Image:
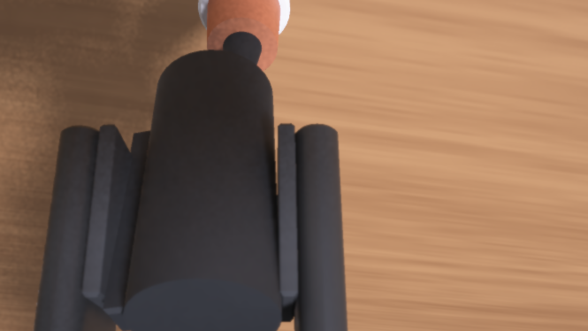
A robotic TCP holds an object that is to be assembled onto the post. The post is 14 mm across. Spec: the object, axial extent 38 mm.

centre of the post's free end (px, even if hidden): [241, 75]
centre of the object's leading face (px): [215, 96]
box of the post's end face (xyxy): [228, 65, 253, 84]
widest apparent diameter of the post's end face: 25 px
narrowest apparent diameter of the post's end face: 19 px
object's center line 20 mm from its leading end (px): [209, 198]
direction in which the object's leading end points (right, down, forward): [-0.02, -0.77, 0.64]
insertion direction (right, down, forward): [0.00, -0.77, 0.64]
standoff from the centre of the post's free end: 11 mm
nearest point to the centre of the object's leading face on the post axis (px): [238, 119]
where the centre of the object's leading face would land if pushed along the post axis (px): [219, 51]
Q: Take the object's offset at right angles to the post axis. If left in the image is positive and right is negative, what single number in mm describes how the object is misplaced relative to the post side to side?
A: +4 mm
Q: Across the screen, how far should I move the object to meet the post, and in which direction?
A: 4 mm to the right
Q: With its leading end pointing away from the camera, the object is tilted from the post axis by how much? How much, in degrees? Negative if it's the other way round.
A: 0
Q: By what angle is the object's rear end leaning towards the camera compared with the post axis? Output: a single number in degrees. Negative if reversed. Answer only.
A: 0
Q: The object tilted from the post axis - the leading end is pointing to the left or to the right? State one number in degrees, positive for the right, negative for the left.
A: -1
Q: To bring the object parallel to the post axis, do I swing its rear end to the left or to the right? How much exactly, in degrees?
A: left, 1°
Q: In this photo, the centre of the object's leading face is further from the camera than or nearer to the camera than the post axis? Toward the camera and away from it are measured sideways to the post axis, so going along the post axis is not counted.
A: nearer
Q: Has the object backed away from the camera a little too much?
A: No
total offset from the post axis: 6 mm
